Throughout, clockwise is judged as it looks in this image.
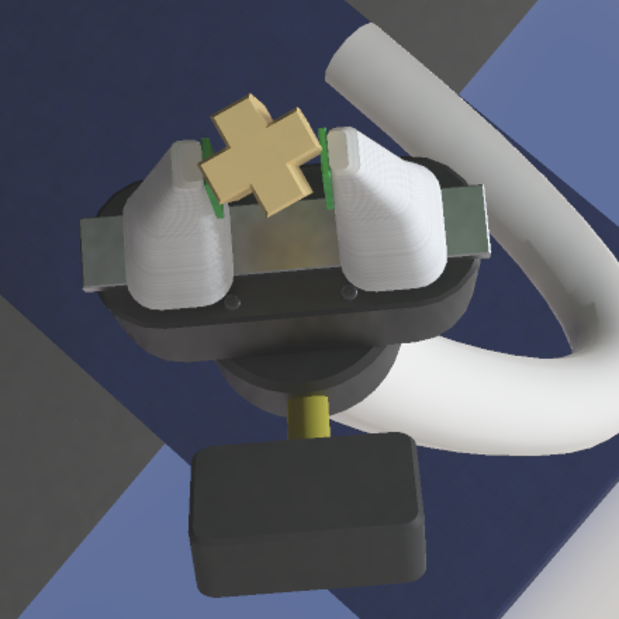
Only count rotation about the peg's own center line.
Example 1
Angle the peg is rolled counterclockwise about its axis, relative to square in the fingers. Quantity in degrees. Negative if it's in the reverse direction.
24
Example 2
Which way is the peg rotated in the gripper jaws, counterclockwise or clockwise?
counterclockwise
